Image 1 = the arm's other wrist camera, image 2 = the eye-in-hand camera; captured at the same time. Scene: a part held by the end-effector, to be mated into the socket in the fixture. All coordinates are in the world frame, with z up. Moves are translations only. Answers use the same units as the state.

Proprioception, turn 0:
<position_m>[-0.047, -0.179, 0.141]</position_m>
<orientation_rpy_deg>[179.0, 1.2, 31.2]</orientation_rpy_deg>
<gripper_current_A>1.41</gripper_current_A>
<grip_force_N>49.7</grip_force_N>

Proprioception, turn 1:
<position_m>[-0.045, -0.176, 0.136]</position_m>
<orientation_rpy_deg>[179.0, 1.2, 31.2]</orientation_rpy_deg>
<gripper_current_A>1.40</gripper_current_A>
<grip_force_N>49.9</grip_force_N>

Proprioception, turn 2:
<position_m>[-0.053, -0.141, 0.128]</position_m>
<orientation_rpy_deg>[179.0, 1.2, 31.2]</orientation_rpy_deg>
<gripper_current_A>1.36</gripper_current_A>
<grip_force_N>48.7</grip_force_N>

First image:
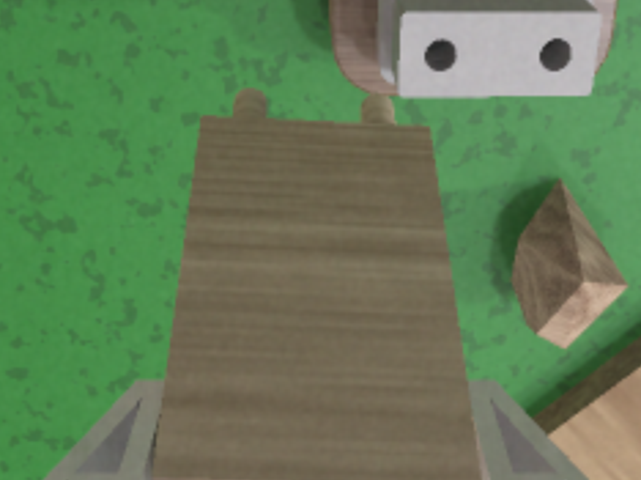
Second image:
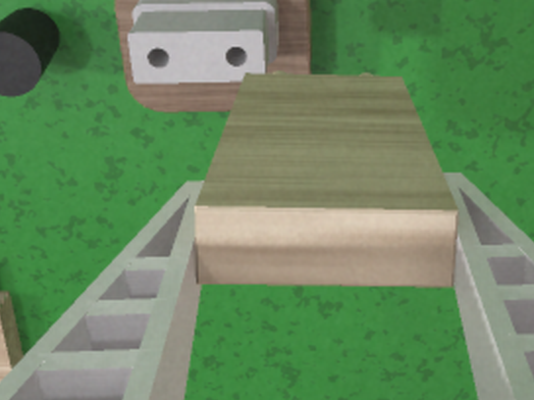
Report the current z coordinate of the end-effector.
0.128

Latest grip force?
48.7 N
